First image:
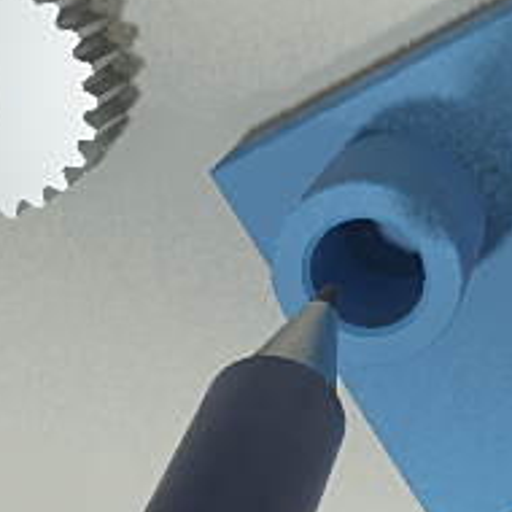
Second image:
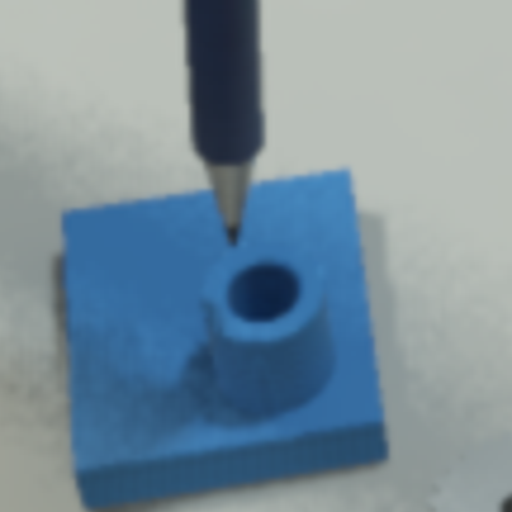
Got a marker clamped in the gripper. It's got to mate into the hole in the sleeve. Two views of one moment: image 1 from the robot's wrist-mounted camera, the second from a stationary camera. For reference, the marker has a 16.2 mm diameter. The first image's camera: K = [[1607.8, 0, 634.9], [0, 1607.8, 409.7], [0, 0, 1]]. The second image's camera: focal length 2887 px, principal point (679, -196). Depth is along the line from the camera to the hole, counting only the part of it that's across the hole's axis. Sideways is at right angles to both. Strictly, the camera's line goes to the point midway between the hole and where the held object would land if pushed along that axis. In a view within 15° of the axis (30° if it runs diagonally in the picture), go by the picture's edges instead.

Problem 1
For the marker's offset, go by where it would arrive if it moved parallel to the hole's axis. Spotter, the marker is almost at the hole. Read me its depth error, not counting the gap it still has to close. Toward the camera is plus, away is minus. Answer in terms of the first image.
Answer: +6.6 mm

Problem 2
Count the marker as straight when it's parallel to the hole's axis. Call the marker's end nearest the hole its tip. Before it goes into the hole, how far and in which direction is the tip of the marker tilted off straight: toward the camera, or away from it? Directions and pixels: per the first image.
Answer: 8.0° toward the camera

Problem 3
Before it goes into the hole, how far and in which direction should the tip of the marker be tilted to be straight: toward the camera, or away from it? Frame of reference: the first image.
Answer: 8.0° away from the camera

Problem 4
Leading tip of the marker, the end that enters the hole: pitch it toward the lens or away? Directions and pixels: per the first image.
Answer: Away
